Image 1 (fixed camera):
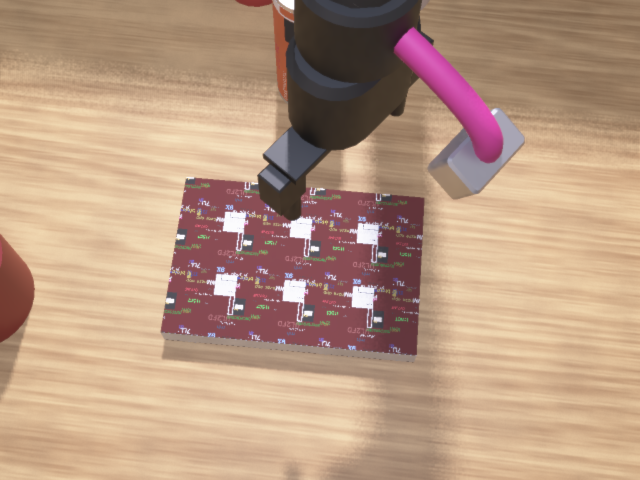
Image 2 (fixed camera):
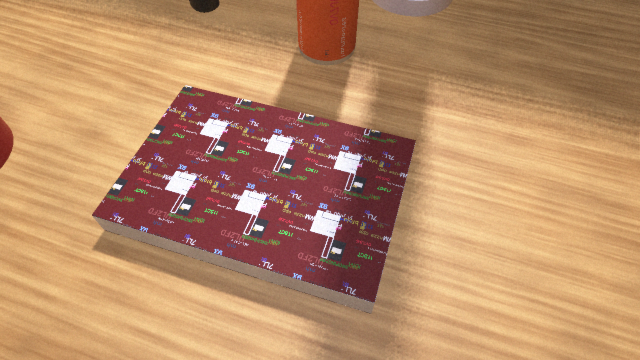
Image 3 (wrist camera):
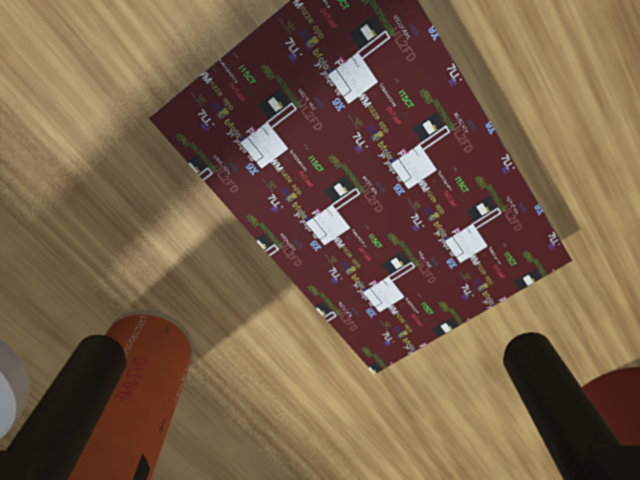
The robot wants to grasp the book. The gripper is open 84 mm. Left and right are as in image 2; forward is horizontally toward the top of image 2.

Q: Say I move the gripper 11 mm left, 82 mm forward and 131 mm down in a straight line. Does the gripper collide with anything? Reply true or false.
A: false
